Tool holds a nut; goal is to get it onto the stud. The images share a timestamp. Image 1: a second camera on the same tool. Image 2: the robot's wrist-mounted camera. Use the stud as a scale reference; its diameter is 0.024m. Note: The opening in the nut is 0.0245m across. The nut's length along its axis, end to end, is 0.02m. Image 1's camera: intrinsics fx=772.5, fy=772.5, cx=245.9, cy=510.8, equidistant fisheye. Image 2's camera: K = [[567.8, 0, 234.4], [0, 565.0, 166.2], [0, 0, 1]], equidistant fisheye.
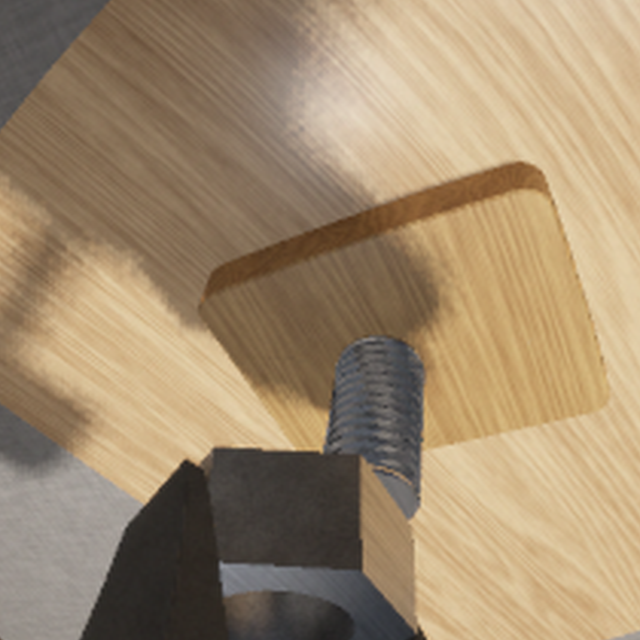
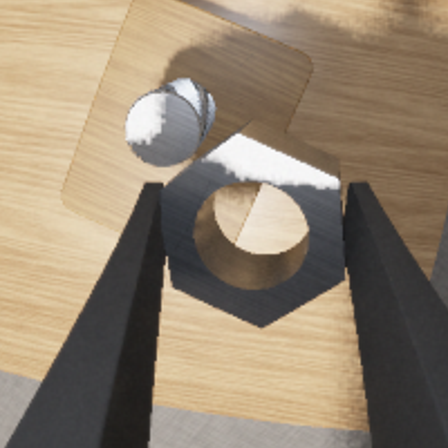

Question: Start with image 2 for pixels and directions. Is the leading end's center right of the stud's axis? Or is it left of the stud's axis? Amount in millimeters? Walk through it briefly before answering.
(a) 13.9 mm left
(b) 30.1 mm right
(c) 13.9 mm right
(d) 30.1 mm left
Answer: Leading end at (263, 208), stud at (162, 129)
Gap along the axis ≈ 29.7 mm
Pushed straight on, it lands at (264, 179)
Its miss has a component of 102.2 px right
Scale that way ≈ 3.4 px/mm
Offset = 102.2 / 3.4 = 30.1 mm
=> b

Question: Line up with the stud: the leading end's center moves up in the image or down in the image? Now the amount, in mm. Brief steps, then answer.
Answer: Leading end at (263, 208), stud at (162, 129)
Gap along the axis ≈ 29.7 mm
Pushed straight on, it lands at (264, 179)
Its miss has a component of 48.4 px down in the image
Scale that way ≈ 3.33 px/mm
Offset = 48.4 / 3.33 = 14.5 mm
=> Up, 14.5 mm

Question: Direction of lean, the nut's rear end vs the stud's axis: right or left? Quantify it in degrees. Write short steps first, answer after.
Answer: Leading end at (263, 208)
20 mm back along its center line: (250, 236)
If it were straight, that would be at (262, 235)
The difference has a component of 11.3 px left
At about 4.76 px/mm, that's 11.3 / 4.76 = 2.4 mm
Its rear end leans asin(2.4 / 20) = 7° that way, so its leading end points right
=> Left, 7°

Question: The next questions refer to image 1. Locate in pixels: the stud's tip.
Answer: (367, 503)

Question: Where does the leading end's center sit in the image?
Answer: (284, 519)

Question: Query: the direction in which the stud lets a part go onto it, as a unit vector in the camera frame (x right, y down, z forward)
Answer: [0.18, -0.78, 0.60]

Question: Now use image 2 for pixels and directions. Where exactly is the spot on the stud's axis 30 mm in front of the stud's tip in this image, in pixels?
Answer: (139, 148)

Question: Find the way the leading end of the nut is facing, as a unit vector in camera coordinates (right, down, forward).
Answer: [0.18, -0.23, 0.96]

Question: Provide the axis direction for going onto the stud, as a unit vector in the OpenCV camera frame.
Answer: [0.06, -0.22, 0.97]

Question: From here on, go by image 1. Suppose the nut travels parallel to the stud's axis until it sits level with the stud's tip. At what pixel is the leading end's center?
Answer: (307, 399)

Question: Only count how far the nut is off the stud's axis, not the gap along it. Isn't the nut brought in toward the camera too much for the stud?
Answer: Yes

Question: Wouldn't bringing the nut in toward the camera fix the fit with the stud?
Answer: No
